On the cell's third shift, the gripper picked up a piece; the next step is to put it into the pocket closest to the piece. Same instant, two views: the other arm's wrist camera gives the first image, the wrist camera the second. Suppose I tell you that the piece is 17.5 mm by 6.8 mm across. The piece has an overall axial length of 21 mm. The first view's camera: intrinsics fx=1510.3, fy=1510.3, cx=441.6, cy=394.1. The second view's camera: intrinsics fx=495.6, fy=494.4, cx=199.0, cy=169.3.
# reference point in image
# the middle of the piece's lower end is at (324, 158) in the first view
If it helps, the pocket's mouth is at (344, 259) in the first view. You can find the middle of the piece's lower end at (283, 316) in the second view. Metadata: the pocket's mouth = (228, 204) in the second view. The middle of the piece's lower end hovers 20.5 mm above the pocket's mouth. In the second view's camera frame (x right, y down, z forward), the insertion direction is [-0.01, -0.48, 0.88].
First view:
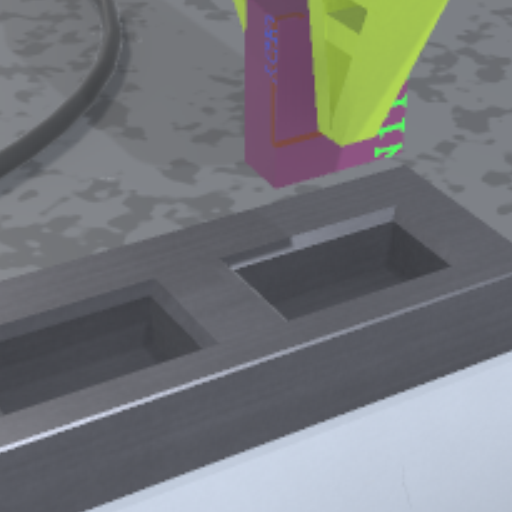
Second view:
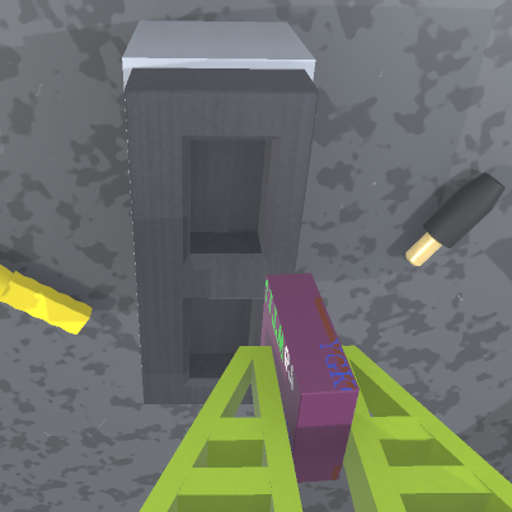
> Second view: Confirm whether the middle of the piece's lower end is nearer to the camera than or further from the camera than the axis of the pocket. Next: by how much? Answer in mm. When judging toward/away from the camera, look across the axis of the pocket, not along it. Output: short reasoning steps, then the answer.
The second view: leading end at (283, 316), pocket at (228, 204)
The first view: leading end at (324, 158), pocket at (344, 259)
Let g be the gap along the axis, d the offset away from the second view's camera, and s the offset to the right in the second view
s ≈ 6.1 mm
In the second view it looks 18.5 mm out along the axis: 0.54 g + 0.84 d - 0.05 s = 18.5
In the first view it looks 11.8 mm out along the axis: 0.85 g - 0.36 d - 0.38 s = 11.8
Solving: g = 20.5 mm, d = 9.2 mm
So: Further, 9.2 mm
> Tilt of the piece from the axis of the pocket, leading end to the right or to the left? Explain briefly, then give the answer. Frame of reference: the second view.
Leading end at (283, 316)
20 mm back along its center line: (320, 436)
If it were straight, that would be at (309, 437)
The difference has a component of 10.6 px to the right
At about 8.26 px/mm, that's 10.6 / 8.26 = 1.3 mm
Its back end leans asin(1.3 / 20) = 4° that way, so its leading end points to the left
So: Left
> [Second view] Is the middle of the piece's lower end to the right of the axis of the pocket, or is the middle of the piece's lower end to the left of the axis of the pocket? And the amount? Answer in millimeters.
Right, 6.1 mm
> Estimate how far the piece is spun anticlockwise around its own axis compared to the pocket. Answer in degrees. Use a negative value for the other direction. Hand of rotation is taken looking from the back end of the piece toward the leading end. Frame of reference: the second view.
+1
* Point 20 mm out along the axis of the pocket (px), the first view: (345, 120)
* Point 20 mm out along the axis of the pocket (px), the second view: (236, 275)
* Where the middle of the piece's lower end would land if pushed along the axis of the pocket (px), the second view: (267, 239)
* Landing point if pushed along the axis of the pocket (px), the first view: (324, 304)
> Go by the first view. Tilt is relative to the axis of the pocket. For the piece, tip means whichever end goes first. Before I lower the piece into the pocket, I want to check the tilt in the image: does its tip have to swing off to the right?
Yes
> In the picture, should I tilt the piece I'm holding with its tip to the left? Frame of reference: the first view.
No
